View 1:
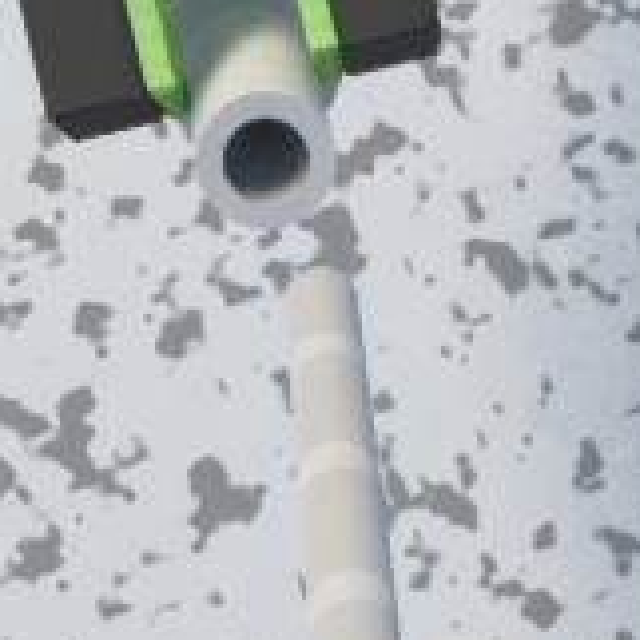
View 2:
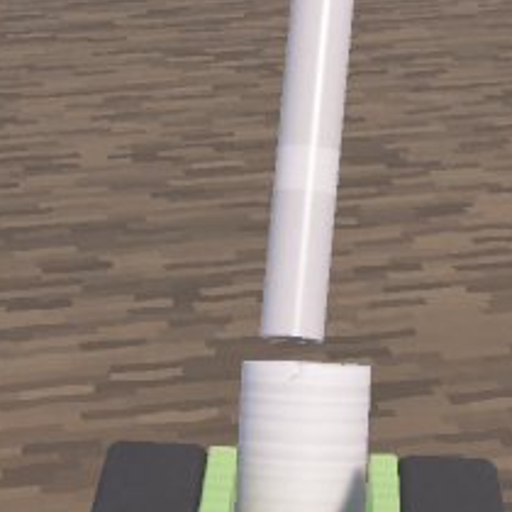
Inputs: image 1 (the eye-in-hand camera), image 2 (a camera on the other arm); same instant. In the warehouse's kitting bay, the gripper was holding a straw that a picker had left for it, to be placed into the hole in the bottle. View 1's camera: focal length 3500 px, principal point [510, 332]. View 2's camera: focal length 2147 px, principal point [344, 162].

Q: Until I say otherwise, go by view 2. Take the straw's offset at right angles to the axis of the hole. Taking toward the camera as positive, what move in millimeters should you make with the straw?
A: 10.5 mm
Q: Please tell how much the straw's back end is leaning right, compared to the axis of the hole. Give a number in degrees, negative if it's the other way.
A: 2
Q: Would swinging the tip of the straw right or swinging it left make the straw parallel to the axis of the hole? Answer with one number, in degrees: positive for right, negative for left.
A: 2
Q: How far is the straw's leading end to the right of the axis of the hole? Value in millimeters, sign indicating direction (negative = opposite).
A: -1.3
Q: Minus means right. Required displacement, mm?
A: -1.3 mm
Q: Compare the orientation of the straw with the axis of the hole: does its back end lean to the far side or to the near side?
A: far side
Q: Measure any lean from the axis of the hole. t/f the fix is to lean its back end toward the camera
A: true
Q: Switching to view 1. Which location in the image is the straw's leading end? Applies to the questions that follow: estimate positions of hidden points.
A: [321, 301]
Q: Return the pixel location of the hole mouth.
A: [266, 160]
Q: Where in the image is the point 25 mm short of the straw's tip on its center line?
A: [335, 445]
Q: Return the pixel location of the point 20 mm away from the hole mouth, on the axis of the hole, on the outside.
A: [278, 230]
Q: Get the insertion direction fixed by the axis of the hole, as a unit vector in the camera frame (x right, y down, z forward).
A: [-0.11, -0.27, 0.96]
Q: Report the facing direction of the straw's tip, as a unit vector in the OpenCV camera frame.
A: [-0.09, -0.38, 0.92]
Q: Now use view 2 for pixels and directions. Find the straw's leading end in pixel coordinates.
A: [291, 338]
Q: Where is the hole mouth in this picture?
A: [306, 363]
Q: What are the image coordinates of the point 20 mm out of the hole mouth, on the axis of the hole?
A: [319, 105]
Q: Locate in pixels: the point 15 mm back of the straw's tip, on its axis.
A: [307, 158]
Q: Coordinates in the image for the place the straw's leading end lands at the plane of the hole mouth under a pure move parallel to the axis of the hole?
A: [290, 359]
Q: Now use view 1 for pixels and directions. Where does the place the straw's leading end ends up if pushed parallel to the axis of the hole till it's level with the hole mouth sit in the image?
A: [319, 295]
